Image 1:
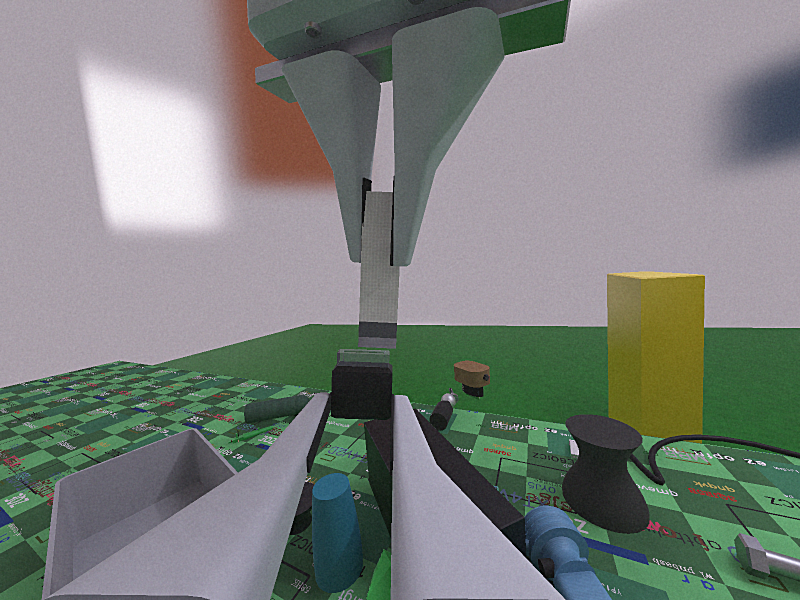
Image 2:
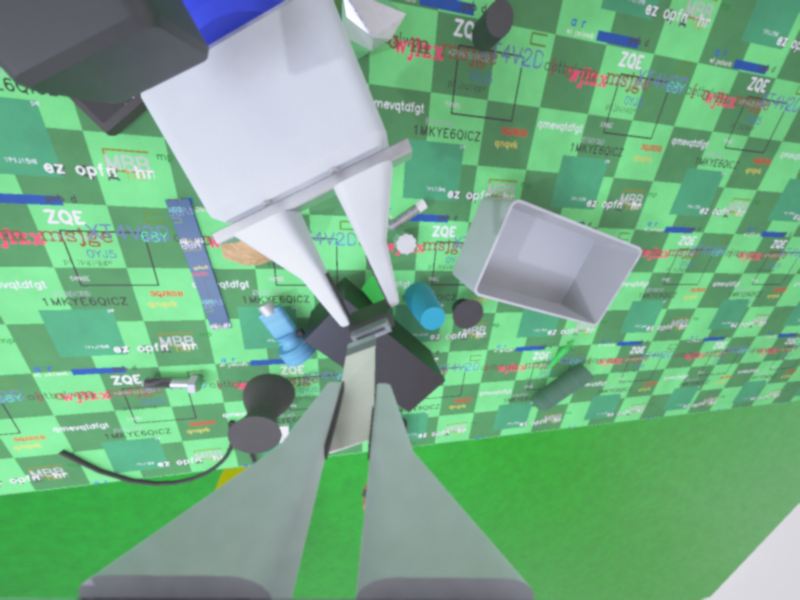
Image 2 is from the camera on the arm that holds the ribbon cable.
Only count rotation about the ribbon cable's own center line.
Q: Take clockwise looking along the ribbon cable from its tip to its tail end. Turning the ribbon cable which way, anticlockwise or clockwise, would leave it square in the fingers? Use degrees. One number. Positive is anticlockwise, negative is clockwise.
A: 25
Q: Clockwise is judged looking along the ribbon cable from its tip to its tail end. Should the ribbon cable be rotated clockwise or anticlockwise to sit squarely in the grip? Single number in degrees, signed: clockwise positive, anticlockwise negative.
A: -25
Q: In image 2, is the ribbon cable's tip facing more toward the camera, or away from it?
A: Away
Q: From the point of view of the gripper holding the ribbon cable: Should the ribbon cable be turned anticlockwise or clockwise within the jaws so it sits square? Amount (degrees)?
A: Clockwise, 25°
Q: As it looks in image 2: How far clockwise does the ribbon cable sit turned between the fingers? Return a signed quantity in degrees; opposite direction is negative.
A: -25
